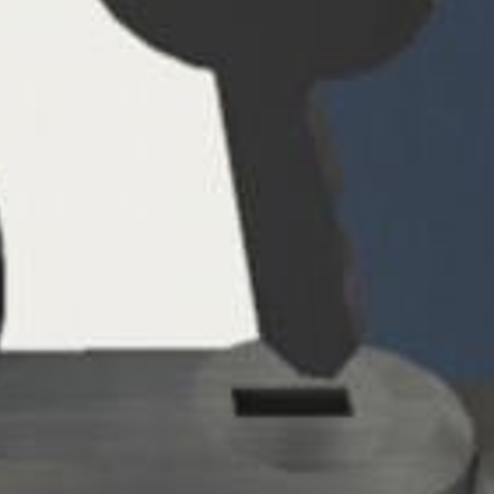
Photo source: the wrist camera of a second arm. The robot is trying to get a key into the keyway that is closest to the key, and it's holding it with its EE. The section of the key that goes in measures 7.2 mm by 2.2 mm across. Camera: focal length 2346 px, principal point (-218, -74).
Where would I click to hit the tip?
(320, 366)

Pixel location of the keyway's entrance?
(291, 402)

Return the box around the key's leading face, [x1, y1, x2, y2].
[300, 352, 341, 380]

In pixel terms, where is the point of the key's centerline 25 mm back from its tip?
(274, 63)

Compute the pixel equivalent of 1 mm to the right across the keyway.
15.6

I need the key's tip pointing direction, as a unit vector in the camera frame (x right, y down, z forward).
[0.23, 0.83, 0.51]

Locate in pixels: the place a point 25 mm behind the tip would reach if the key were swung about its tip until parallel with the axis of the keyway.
(353, 49)

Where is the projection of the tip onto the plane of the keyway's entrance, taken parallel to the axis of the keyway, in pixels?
(317, 397)

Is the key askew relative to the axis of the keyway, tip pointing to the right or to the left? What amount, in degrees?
right, 10°

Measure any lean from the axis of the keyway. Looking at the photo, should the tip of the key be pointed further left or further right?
It should be pointed further left.

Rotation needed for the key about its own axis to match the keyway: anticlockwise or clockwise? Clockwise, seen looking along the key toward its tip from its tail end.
anticlockwise

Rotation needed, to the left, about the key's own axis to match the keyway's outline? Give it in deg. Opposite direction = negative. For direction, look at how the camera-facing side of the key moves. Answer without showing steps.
-23

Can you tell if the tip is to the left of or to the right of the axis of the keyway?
right

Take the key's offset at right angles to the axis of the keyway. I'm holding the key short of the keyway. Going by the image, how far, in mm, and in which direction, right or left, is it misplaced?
1.6 mm, right

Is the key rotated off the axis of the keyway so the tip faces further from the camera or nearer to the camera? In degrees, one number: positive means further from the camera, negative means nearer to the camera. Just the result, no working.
4

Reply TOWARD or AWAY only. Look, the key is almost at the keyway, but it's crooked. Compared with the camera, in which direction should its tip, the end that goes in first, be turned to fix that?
TOWARD
